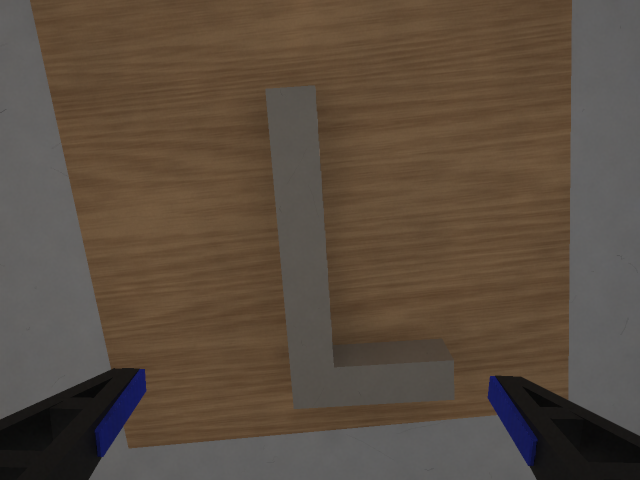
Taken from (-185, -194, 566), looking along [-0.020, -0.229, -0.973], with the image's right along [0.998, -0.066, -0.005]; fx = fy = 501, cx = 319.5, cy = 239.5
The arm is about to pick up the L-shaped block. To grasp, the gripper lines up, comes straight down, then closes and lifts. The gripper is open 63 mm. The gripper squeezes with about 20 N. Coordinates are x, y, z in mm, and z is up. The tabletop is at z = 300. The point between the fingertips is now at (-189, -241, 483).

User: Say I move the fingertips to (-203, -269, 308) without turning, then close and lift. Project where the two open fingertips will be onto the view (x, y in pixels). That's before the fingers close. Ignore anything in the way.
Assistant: (239, 265) and (357, 268)

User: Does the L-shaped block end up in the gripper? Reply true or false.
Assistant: true

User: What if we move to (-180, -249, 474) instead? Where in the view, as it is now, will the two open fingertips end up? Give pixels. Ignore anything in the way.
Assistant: (209, 392) and (519, 399)

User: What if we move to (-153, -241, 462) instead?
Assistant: (336, 323) and (619, 329)

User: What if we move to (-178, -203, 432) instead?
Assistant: (231, 150) and (468, 155)

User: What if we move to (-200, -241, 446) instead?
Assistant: (151, 311) and (398, 316)

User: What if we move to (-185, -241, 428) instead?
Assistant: (226, 284) and (443, 289)

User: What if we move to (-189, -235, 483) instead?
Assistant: (141, 348) and (488, 355)
